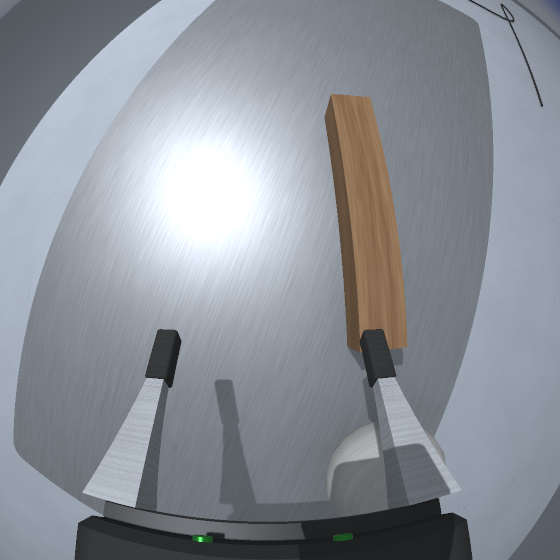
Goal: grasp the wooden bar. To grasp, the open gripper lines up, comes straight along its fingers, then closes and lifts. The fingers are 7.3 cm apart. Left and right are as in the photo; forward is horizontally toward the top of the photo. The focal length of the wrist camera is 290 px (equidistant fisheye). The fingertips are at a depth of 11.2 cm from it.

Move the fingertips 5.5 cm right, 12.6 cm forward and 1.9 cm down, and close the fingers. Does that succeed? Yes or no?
No

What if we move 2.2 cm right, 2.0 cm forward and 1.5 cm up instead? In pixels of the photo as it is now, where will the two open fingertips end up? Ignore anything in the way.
(228, 283) and (424, 283)

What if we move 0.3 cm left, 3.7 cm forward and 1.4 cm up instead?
(163, 237) and (361, 237)

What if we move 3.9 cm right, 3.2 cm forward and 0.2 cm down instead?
(276, 256) and (435, 259)

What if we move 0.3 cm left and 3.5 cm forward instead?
(176, 249) and (353, 249)
